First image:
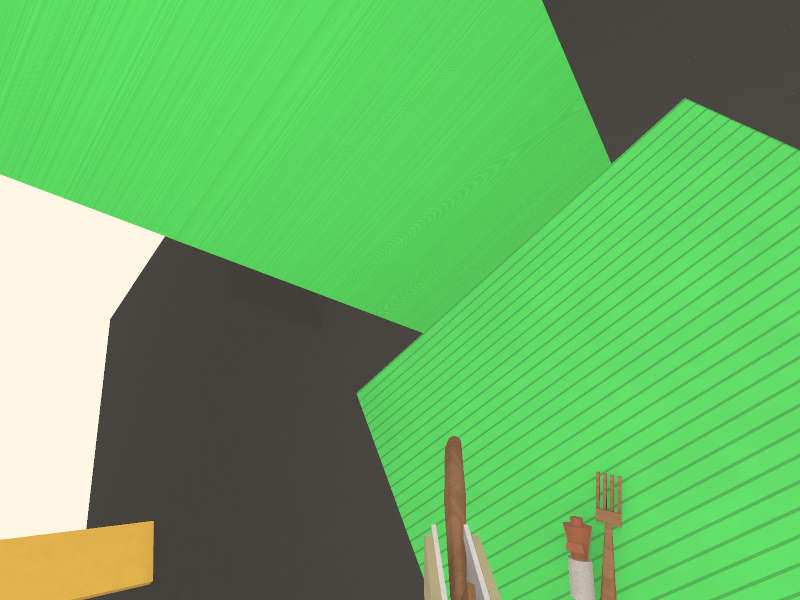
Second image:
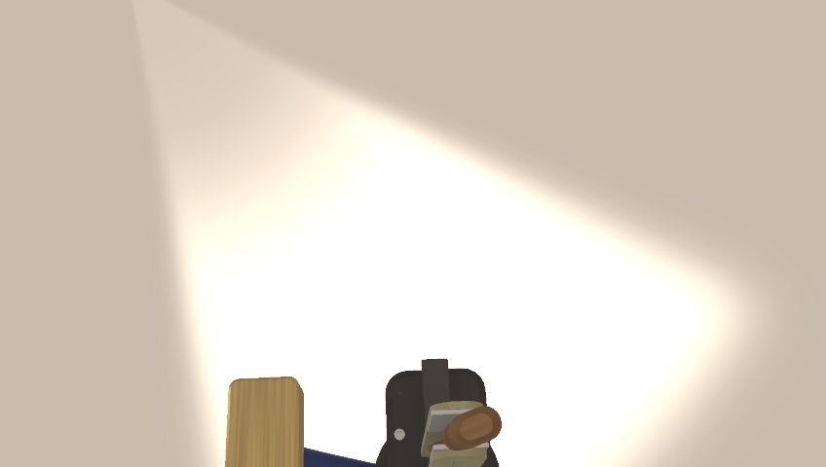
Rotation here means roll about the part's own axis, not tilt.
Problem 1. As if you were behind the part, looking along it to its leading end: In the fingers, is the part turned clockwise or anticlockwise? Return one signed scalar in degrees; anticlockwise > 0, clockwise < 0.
-19

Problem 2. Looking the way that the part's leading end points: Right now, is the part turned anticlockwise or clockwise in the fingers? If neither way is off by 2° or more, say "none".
clockwise

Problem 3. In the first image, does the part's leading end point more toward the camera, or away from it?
away

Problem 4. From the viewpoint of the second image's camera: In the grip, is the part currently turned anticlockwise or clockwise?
anticlockwise
